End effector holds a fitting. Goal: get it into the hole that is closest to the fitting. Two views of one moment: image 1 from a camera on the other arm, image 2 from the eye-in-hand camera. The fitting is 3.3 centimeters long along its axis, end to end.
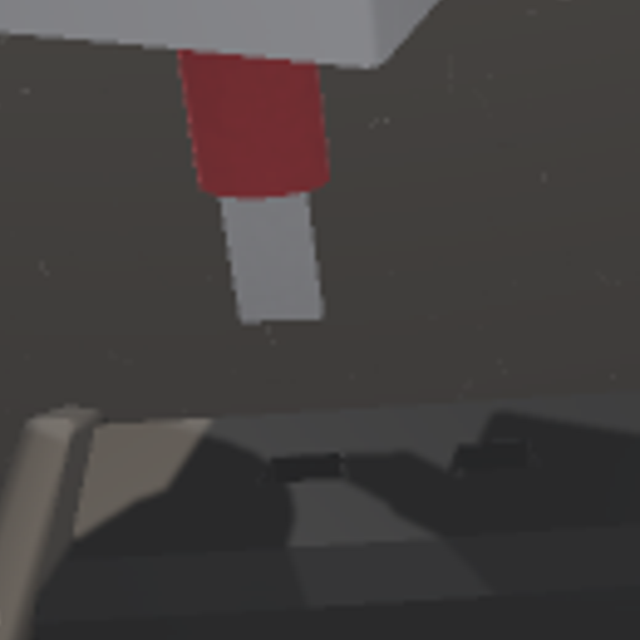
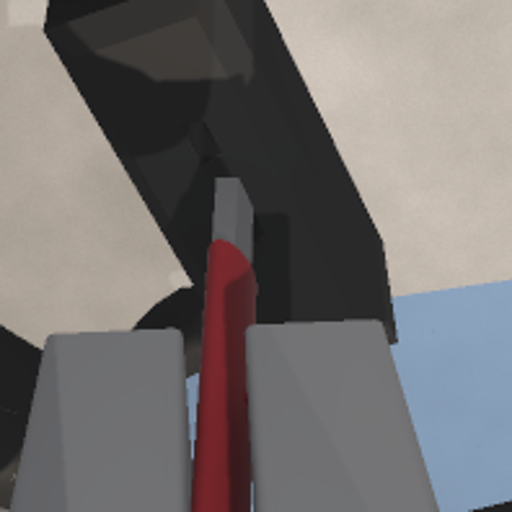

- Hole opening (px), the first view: x=304, y=467
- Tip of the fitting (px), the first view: x=283, y=310
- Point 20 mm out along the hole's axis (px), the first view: x=256, y=149
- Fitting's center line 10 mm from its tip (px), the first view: x=260, y=153
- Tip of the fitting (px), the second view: x=235, y=193
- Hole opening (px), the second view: x=202, y=142
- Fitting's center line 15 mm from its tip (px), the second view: x=229, y=338
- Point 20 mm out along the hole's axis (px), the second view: x=200, y=316
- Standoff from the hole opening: 8 mm
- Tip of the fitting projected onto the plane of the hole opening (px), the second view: x=234, y=129
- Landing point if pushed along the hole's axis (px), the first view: x=302, y=430

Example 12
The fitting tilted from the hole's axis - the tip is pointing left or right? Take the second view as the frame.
Right

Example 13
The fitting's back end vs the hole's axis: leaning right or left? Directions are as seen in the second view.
Left

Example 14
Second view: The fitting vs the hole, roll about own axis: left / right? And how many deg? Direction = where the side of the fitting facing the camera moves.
Right, 2°

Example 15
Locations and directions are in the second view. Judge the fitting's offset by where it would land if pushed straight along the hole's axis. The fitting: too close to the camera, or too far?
Too close

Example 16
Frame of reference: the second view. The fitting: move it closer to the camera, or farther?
Farther

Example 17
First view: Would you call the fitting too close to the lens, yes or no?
No

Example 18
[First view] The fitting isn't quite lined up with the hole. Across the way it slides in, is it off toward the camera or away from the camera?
away
